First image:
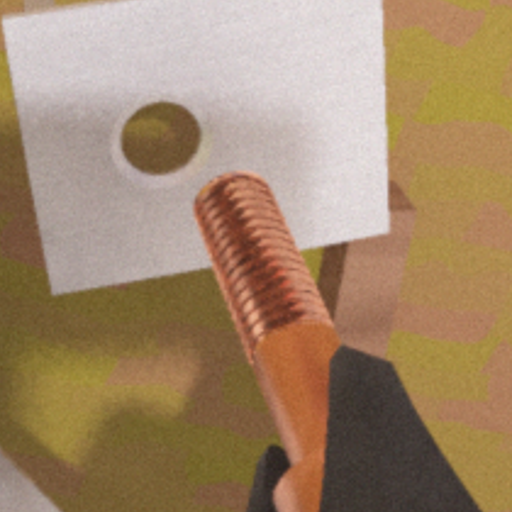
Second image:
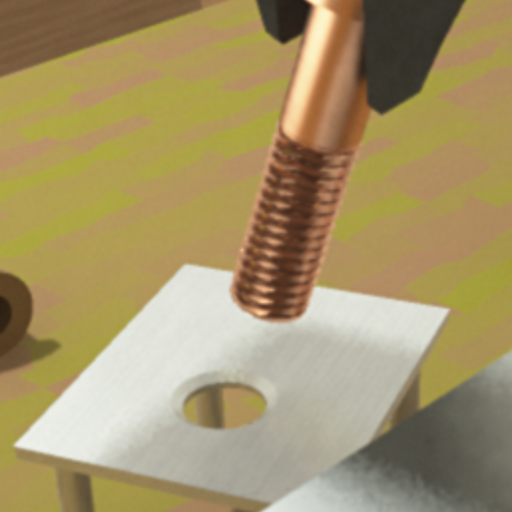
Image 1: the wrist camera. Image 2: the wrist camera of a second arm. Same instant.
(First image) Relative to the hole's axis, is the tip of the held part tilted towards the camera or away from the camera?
towards
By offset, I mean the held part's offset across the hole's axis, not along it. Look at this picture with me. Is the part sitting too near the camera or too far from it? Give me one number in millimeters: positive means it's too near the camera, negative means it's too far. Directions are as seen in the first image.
-6.0 mm
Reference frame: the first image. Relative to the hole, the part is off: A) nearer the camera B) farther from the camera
B
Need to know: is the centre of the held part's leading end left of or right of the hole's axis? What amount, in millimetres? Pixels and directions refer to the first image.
right, 6.4 mm
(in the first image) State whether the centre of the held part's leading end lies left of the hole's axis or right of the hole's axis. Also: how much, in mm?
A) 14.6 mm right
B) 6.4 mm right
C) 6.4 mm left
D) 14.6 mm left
B
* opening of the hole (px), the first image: (162,142)
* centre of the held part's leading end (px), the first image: (231,199)
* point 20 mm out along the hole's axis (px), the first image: (184,204)
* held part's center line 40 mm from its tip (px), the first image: (325,421)
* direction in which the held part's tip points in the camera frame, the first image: [-0.34, -0.61, 0.72]
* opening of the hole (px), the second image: (224,398)
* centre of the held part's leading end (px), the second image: (267,301)
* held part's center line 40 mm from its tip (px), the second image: (343,53)
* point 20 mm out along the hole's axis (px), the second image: (216,279)
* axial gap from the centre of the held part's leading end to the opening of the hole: 13.2 mm
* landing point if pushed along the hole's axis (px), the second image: (271,377)
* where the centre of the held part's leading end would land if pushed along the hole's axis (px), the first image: (213,159)
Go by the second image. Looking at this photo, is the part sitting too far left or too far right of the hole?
It's sitting too far right.
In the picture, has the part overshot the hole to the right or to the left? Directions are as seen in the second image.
It has overshot to the right.
